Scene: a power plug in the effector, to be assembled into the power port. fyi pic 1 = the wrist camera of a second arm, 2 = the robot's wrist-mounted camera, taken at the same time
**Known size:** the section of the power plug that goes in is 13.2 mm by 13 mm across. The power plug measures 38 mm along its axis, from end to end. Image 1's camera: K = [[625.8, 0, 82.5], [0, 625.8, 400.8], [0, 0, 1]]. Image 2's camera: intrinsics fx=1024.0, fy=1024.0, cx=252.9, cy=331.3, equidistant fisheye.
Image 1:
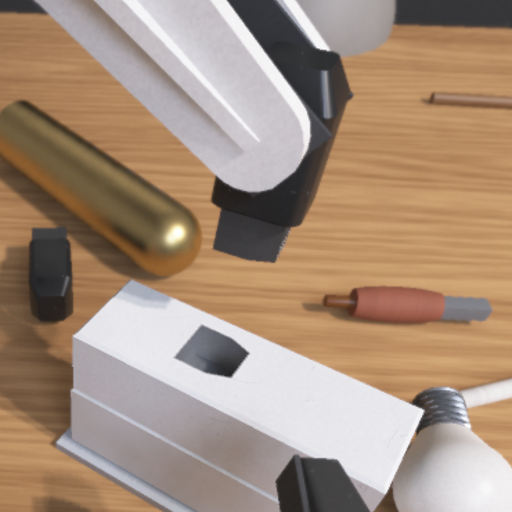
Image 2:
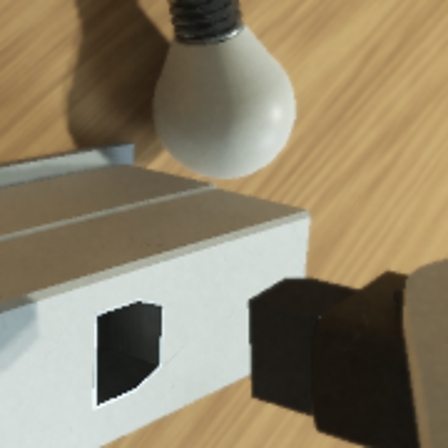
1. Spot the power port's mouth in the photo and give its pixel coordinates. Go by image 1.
(213, 352)

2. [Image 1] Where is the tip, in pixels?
(251, 243)

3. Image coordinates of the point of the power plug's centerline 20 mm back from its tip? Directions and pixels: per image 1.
(274, 155)

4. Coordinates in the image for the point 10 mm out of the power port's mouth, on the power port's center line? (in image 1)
(221, 322)

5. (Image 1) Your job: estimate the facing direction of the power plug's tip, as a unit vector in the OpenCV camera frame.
[-0.02, 0.66, 0.75]

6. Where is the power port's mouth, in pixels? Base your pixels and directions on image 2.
(129, 348)

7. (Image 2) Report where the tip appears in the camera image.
(279, 328)

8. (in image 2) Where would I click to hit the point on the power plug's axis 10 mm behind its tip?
(349, 348)

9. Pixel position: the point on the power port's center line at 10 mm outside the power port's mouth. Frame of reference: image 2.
(184, 368)

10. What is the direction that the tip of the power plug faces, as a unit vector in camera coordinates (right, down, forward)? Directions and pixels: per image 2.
[-0.82, -0.23, 0.53]

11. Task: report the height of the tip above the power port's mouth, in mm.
25.0

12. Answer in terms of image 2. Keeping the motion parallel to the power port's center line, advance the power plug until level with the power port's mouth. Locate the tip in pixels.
(127, 280)

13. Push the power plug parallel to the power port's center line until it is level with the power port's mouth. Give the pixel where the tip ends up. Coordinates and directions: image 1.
(230, 326)

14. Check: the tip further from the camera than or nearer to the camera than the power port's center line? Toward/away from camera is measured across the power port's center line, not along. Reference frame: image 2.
nearer

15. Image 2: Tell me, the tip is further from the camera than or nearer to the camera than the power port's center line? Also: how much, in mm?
5.3 mm nearer

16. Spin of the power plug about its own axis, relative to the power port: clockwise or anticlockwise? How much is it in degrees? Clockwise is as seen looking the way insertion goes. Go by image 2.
7 degrees anticlockwise

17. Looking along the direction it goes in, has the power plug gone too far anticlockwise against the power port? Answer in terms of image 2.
Yes

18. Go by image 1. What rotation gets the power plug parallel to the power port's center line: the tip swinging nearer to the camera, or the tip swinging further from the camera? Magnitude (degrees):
2 degrees further

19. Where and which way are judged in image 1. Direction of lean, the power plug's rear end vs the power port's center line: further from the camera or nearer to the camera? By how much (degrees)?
2 degrees further
